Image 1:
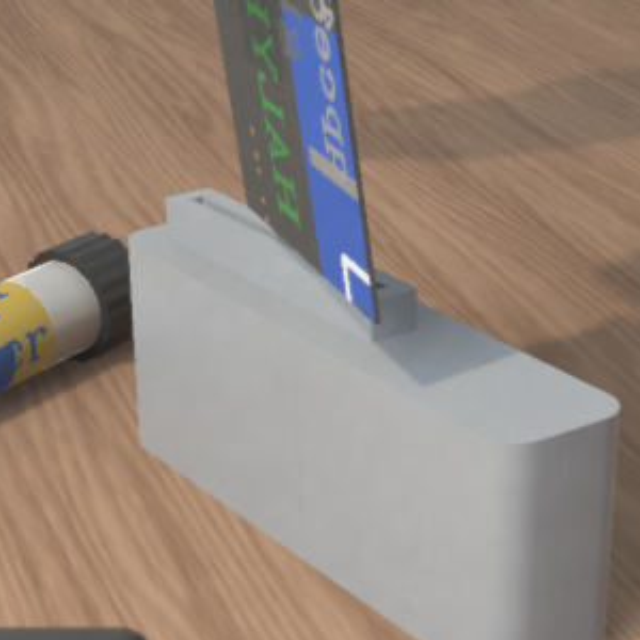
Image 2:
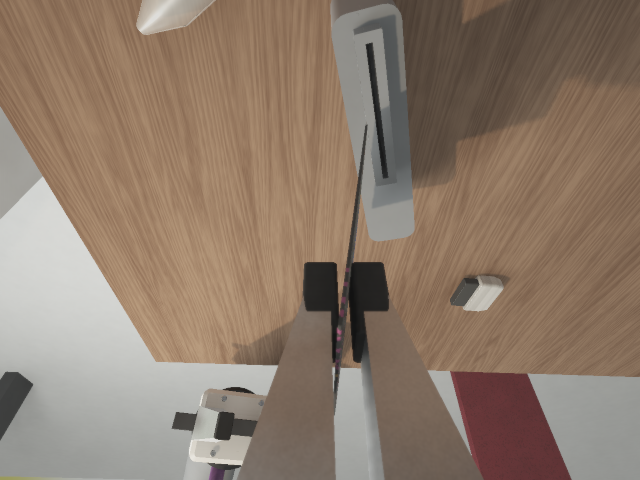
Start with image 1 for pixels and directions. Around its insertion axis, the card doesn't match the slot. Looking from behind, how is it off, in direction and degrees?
Clockwise by 13.1°
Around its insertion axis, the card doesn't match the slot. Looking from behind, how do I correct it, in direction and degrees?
Counter-clockwise by 13.1°
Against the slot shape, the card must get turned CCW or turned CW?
CCW
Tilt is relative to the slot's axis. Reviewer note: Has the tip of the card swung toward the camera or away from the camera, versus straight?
The tip has swung 3.9° away from the camera.
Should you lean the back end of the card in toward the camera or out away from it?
away
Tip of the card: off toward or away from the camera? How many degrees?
Away, 3.9°
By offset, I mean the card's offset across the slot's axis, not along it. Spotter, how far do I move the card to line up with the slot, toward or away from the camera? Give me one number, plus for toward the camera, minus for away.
-25.8 mm
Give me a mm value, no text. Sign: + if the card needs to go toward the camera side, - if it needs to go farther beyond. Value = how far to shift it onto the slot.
-25.8
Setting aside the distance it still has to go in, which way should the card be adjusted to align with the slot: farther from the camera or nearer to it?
Farther
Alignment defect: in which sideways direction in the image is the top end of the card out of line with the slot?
Left
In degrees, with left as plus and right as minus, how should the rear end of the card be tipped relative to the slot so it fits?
-7.4°
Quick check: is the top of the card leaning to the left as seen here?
Yes.
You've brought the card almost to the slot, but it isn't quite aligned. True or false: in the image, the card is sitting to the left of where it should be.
False
